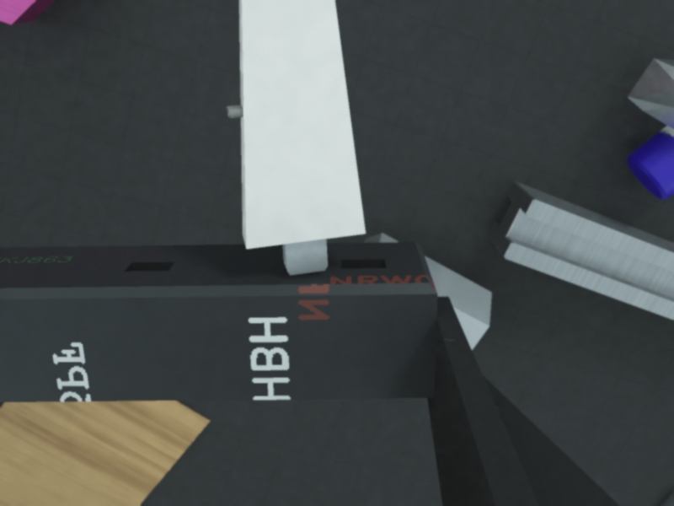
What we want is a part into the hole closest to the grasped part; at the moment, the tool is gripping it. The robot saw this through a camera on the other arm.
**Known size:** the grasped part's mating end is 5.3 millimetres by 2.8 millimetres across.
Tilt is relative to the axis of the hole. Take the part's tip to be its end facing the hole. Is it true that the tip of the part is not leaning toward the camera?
Yes
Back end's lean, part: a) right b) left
b
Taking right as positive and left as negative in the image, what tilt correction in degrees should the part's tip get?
-2°
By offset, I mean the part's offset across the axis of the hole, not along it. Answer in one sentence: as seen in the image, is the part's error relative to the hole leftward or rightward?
Its error is leftward.
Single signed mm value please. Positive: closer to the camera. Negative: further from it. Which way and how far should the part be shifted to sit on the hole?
-4
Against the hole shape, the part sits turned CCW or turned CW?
CCW
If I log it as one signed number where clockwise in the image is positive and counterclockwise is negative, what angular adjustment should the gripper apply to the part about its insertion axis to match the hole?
13°
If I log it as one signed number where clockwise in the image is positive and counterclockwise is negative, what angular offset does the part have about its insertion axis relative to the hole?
-13°
